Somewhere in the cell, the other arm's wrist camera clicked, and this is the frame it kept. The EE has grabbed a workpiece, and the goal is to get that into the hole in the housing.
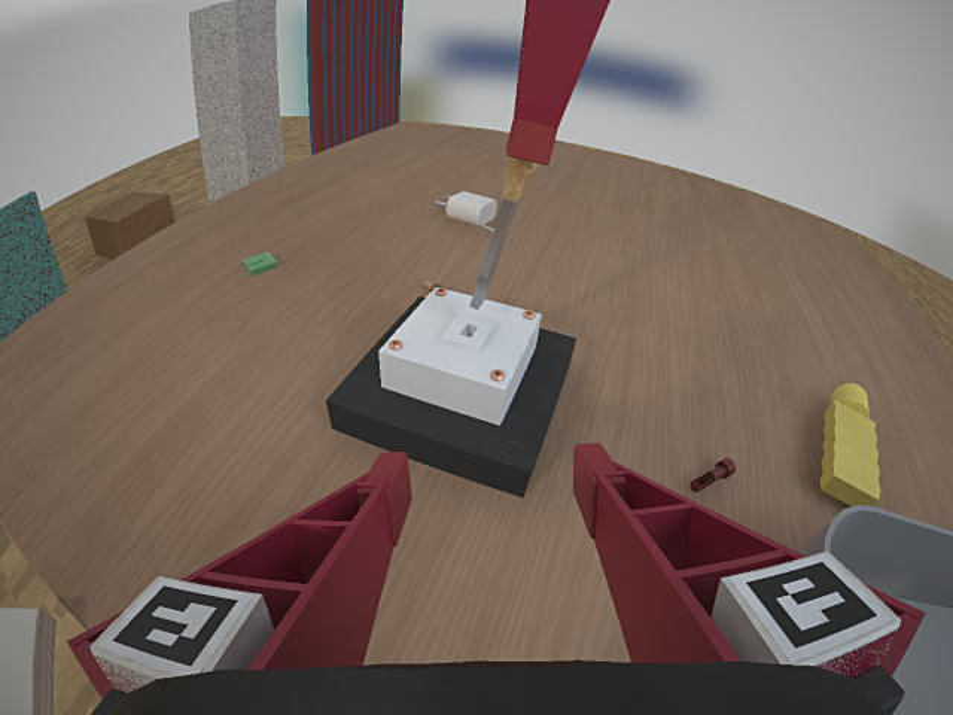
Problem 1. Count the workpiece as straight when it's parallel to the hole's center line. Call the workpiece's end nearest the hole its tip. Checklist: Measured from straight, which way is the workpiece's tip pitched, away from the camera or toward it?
The tip is pitched 2.7° away from the camera.
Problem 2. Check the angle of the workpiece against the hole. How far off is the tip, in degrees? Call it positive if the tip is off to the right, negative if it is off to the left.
-11.1°
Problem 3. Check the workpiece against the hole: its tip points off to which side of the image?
Left
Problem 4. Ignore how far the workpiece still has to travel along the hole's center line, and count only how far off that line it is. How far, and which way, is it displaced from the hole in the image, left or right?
2.5 mm right
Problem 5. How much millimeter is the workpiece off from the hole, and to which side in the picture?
2.5 mm to the right
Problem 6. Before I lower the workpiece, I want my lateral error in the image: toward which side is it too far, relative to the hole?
The right.
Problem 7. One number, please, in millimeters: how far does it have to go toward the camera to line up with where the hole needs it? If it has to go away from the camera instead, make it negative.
+6.1 mm
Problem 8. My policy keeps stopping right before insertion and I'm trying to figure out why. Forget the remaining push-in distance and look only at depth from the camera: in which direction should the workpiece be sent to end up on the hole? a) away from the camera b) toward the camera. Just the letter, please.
b
